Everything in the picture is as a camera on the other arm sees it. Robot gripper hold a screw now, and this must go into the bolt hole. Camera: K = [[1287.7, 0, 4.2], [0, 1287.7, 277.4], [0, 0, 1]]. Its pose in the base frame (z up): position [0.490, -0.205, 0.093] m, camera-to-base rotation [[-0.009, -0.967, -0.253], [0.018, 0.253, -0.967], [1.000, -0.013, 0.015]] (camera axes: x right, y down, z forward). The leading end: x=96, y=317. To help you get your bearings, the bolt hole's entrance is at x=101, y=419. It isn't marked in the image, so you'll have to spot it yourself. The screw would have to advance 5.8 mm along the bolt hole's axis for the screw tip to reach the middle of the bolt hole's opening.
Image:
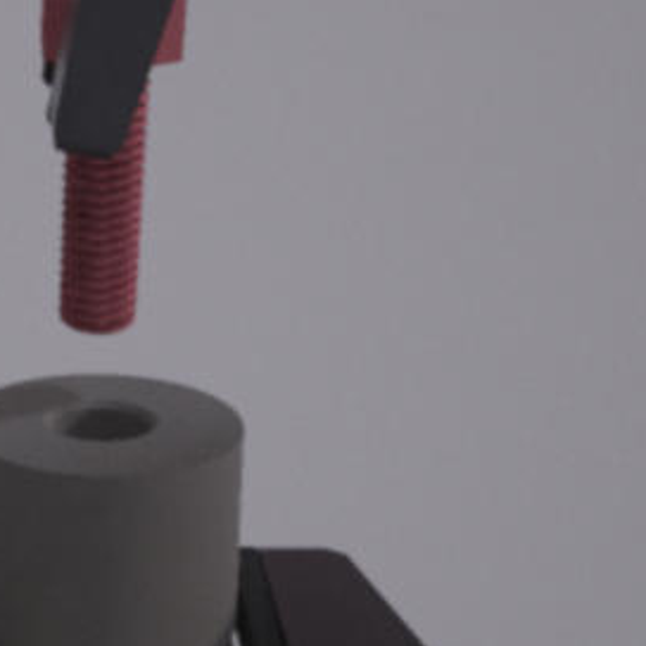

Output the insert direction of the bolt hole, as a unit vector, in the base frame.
[-1.00, 0.00, -0.01]
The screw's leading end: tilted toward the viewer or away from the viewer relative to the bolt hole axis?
away
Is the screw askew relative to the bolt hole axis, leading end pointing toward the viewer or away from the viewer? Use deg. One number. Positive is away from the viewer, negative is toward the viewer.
11
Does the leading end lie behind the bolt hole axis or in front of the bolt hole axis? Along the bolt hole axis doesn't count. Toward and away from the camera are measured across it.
behind
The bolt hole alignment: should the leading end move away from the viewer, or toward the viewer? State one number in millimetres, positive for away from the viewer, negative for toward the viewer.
-6.3
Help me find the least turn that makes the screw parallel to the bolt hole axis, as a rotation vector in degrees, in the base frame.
[0, 1, -11]
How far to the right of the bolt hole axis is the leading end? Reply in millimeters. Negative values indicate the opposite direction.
-0.5
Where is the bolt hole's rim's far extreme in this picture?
x=101, y=402
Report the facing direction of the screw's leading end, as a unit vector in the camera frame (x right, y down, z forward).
[-0.01, 0.90, 0.44]
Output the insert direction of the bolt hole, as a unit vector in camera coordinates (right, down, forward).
[0.00, 0.97, 0.25]
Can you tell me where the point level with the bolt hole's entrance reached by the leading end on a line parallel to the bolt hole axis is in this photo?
x=95, y=390
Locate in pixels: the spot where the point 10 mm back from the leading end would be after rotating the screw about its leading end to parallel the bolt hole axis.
x=98, y=187
